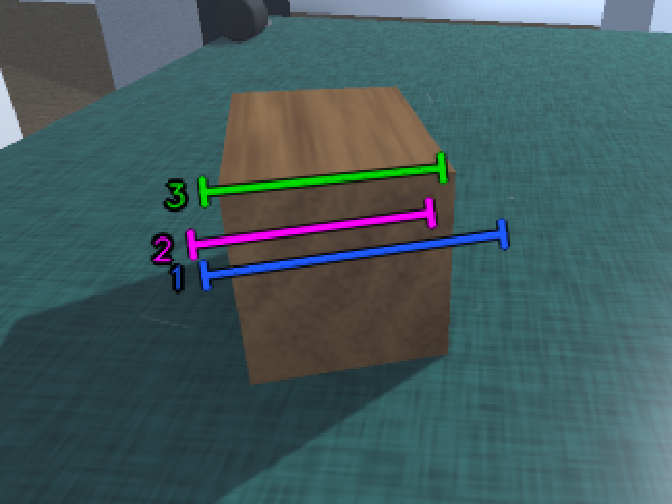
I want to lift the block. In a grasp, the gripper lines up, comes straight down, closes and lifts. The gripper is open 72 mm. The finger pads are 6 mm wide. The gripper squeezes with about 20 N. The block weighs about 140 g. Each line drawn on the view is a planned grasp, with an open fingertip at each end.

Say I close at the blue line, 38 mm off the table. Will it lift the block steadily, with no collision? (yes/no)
no
